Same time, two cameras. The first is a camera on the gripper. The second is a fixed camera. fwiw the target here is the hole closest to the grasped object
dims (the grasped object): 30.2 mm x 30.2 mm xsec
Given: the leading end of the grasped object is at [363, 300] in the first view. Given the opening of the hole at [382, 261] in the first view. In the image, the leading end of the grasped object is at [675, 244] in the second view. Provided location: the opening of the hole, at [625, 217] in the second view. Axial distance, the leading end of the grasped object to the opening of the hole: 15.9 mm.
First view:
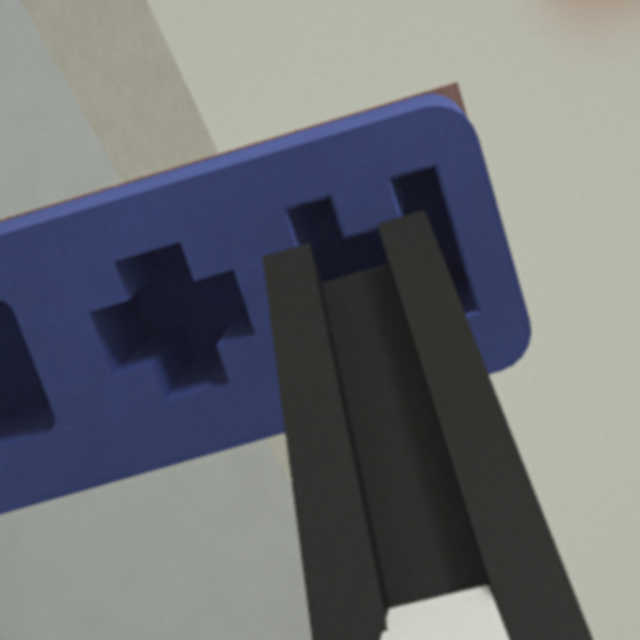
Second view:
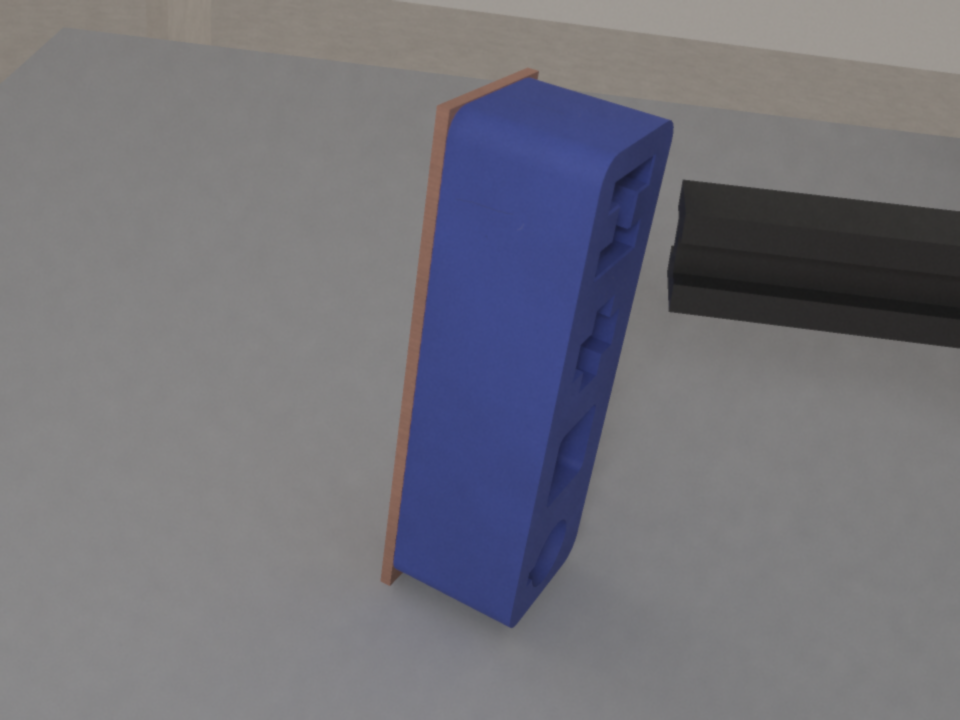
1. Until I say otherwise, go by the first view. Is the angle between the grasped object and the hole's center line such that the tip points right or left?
Left
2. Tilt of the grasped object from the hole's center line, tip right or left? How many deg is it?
10° left
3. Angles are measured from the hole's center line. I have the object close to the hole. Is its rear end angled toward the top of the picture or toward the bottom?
Bottom
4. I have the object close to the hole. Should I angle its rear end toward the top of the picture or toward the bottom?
Top
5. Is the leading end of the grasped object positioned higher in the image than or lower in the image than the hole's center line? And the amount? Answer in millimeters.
4.4 mm lower
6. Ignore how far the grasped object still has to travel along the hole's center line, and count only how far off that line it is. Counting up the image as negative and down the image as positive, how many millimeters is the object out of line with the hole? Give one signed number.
+4.4 mm
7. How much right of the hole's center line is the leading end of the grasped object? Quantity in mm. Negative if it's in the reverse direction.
-3.3
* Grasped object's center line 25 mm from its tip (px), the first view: [384, 378]
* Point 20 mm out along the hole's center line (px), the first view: [380, 282]
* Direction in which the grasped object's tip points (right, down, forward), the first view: [-0.18, -0.53, 0.83]
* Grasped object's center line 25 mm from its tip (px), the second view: [761, 254]
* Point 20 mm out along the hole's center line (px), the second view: [688, 238]
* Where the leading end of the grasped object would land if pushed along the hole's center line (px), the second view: [626, 227]
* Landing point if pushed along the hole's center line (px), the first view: [366, 283]
